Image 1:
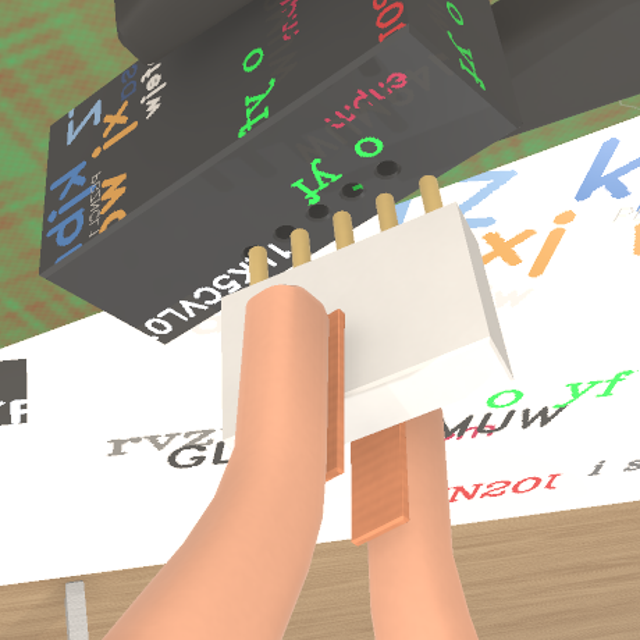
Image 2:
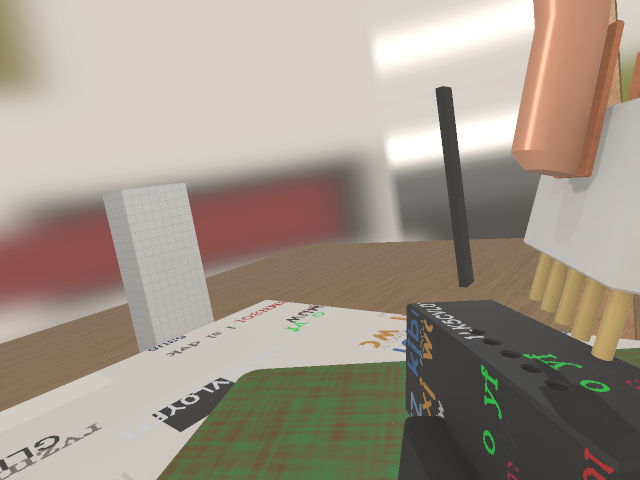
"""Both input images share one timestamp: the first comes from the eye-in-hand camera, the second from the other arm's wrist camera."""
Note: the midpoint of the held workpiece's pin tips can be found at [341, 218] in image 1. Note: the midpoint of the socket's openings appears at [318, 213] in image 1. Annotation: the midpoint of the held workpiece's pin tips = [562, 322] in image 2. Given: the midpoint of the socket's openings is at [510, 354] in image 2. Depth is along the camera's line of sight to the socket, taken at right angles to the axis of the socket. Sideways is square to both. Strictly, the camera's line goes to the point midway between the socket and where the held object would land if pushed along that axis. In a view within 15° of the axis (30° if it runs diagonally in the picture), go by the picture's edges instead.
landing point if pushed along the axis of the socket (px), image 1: [336, 173]
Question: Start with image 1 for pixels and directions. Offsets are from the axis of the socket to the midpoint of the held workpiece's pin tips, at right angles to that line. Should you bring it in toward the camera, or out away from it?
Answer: Out away from it
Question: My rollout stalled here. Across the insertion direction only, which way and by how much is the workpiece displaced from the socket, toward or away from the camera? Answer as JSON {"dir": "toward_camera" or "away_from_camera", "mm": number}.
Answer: {"dir": "toward_camera", "mm": 6}
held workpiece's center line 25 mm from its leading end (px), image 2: [617, 138]
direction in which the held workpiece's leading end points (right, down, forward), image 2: [-0.16, 0.97, 0.20]
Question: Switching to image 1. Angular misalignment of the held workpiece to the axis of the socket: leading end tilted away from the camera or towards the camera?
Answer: away
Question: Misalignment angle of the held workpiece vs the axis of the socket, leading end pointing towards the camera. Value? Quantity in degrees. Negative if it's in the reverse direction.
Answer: -11
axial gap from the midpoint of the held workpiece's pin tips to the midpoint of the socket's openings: 7 mm
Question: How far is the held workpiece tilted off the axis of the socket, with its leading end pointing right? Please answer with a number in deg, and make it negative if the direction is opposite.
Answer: 0
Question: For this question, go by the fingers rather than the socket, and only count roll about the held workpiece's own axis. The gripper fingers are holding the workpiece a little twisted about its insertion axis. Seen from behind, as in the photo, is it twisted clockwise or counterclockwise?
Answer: Clockwise
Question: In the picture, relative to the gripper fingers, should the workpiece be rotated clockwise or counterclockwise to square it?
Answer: It should be rotated counterclockwise.
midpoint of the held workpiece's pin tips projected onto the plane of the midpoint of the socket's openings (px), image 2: [560, 368]
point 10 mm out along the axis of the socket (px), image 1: [326, 282]
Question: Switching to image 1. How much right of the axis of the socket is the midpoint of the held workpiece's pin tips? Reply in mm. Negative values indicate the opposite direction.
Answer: 2
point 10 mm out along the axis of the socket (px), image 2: [513, 290]
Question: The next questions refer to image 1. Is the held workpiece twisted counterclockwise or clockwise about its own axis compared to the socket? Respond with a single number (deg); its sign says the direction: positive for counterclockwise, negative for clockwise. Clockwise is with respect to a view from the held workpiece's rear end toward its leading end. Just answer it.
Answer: -16
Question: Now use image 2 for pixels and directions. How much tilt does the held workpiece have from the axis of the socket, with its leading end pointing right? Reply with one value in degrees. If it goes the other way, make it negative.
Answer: -11
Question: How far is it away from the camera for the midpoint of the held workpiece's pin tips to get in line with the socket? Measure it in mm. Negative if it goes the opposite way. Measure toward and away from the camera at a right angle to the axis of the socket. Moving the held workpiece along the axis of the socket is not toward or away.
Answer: 2
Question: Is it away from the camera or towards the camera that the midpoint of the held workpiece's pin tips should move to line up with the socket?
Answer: away
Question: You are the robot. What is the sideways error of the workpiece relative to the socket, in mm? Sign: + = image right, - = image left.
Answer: +6 mm
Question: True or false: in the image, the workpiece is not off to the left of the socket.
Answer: True
